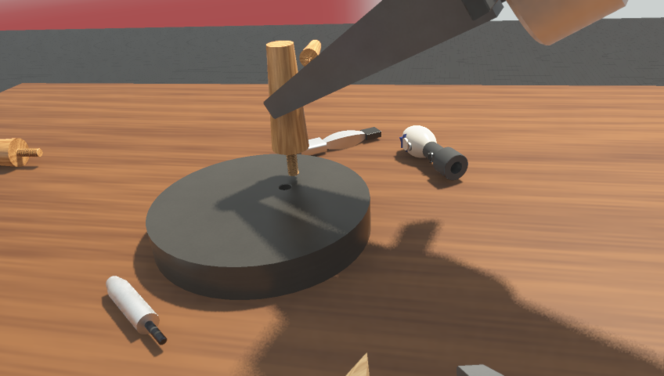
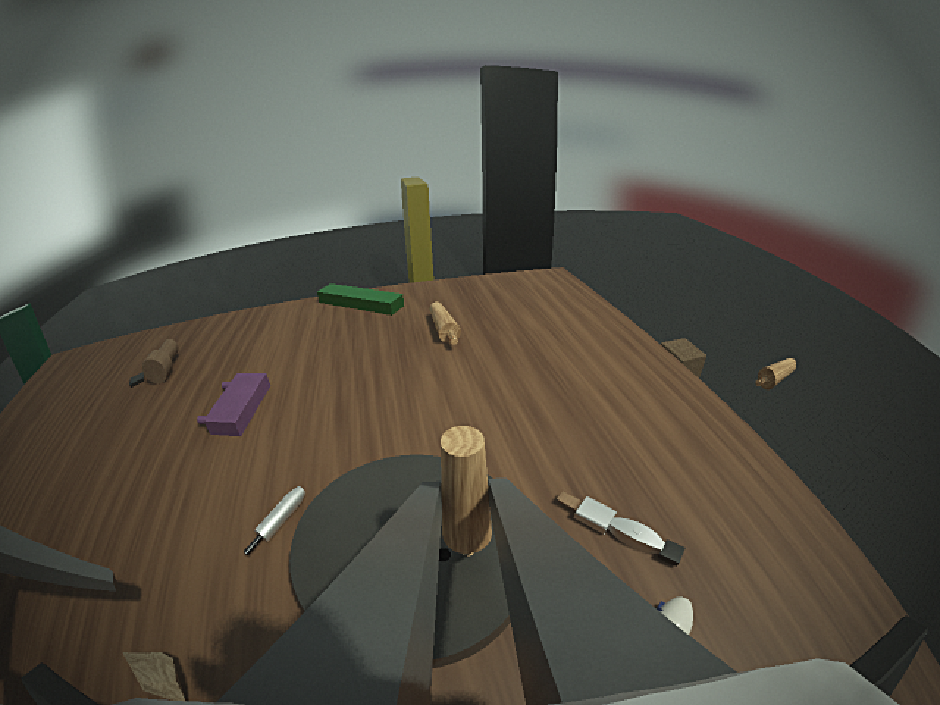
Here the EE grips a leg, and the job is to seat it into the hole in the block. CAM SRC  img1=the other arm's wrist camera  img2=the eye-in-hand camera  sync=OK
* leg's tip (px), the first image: (293, 173)
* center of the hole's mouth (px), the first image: (285, 186)
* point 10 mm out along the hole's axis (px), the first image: (283, 170)
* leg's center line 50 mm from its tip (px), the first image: (284, 86)
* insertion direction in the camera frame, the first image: [0.06, 0.87, 0.48]
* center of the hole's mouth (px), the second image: (443, 554)
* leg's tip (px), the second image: (468, 550)
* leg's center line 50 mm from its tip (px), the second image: (464, 483)
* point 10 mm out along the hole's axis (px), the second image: (441, 543)
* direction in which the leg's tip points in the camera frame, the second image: [0.02, 0.85, 0.53]
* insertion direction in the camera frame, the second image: [0.02, 0.85, 0.53]
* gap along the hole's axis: 2.3 mm
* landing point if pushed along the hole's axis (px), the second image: (468, 553)
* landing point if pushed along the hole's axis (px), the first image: (293, 177)
